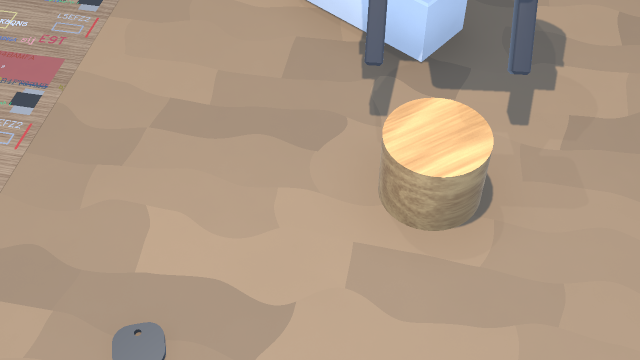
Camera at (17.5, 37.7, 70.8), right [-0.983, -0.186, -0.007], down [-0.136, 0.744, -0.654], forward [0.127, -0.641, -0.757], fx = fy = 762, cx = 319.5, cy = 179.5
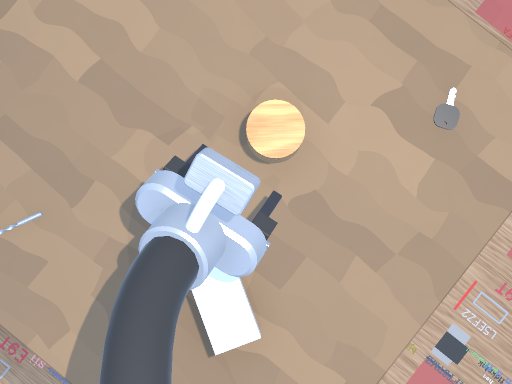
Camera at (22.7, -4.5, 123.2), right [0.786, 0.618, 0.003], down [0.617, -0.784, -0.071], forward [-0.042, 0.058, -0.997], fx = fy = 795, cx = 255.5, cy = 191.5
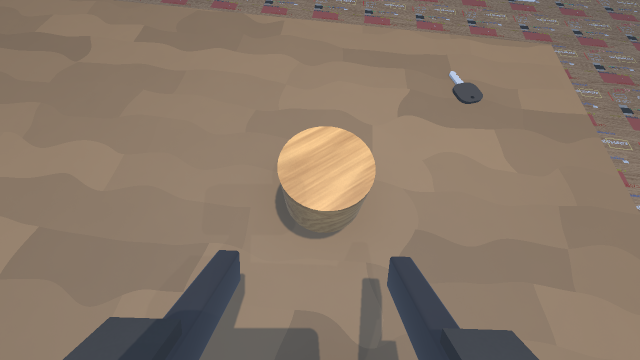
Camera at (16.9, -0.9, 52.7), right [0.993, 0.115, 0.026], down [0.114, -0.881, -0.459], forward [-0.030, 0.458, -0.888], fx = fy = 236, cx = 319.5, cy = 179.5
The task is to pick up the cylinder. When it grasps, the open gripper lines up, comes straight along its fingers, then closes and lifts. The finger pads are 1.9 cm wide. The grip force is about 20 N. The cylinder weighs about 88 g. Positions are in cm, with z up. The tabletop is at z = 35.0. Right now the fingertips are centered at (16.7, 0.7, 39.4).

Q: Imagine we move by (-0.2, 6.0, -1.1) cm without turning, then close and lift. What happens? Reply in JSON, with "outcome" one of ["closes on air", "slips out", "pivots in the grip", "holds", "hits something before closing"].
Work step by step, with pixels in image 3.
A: Open fingertips: (265, 175) and (378, 179)
Their height above the table: 3.3 cm
Way in: clear.
The fingers overlap it by 2.8 cm from their tips.
Width at the pads: 6.2 cm
Once gripped, the pads press on it head-on.
Weight: about 88 g
Center of mass: (324, 181)
The pads can hold that.
Answer: {"outcome": "holds"}
